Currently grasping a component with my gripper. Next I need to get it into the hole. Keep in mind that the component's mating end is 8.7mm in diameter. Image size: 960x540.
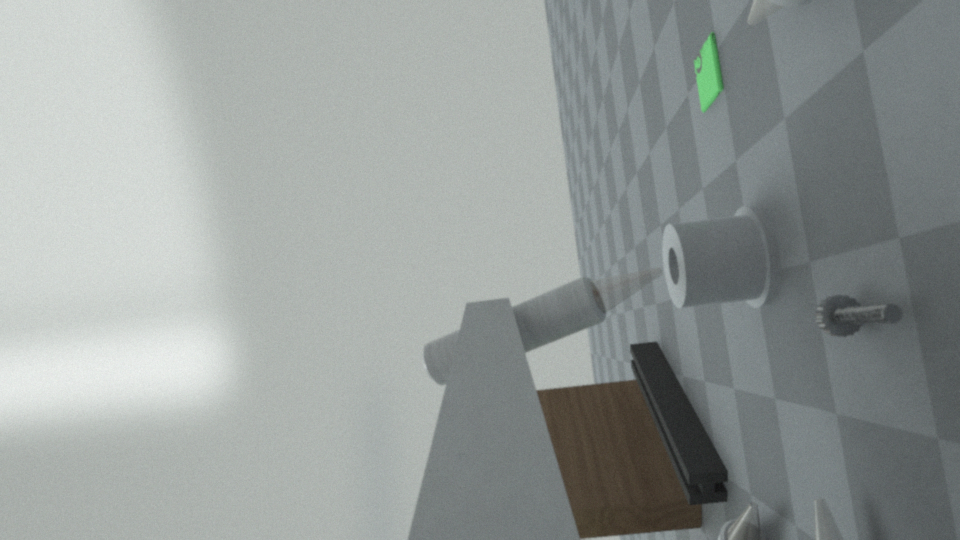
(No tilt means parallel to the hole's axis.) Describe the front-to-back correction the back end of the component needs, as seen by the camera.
Leaning toward the camera

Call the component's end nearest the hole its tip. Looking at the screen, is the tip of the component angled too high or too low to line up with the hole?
Too high

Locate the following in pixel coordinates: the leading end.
(662, 270)

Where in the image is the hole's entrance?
(673, 266)

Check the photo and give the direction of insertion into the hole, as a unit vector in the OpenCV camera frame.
[0.99, -0.12, -0.06]

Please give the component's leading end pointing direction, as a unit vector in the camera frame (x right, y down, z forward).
[0.86, -0.39, -0.32]

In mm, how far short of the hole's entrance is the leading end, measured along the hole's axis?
3.0 mm

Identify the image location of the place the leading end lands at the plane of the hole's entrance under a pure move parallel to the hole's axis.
(674, 269)
